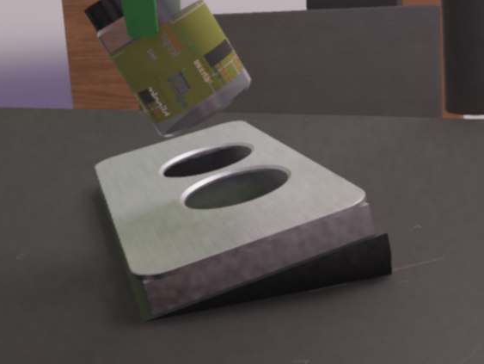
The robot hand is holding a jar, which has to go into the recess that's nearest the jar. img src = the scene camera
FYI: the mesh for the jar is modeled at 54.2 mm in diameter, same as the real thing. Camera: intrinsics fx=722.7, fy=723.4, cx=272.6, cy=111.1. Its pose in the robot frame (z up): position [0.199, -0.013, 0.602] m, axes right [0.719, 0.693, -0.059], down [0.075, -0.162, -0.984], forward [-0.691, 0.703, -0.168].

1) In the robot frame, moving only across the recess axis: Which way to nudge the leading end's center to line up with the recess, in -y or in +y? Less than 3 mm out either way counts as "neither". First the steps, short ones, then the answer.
Move right ≈ 4.3 mm, along [0.62, 0.77, 0.18]
Move away from the camera ≈ 2.9 mm, along [-0.78, 0.62, 0.03]
y: 4.3 × 0.77 + 2.9 × 0.62 = 5.1 mm
=> +y
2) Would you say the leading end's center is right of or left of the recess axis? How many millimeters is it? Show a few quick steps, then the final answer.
Leading end at [207, 109], recess at [235, 185]
Gap along the axis ≈ 44.2 mm
Pushed straight in, it lands at [227, 189]
Its miss has a component of 8.2 px left
Scale that way ≈ 1.91 px/mm
Offset = 8.2 / 1.91 = 4.3 mm
=> left, 4.3 mm
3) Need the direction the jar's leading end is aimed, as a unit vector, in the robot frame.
[0.28, 0.36, -0.89]
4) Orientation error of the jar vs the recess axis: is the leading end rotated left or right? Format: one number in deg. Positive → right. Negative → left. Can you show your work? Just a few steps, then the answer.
Leading end at [207, 109]
30 mm back along its center line: [176, 59]
If it were straight, that would be at [192, 52]
The difference has a component of 17.5 px left
At about 2.0 px/mm, that's 17.5 / 2.0 = 8.8 mm
Its tail end leans asin(8.8 / 30) = 17° that way, so its leading end points right
=> 17
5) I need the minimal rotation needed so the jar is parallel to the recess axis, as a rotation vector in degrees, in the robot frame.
[-12, 12, 1]
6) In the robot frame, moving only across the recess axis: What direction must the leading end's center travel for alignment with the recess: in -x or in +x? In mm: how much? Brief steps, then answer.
Move right ≈ 4.3 mm, along [0.62, 0.77, 0.18]
Move away from the camera ≈ 2.9 mm, along [-0.78, 0.62, 0.03]
x: 4.3 × 0.62 + 2.9 × -0.78 = 0.4 mm
=> +x, 0.4 mm
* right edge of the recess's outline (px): [287, 171]
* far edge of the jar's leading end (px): [205, 101]
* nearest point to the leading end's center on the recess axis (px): [215, 106]
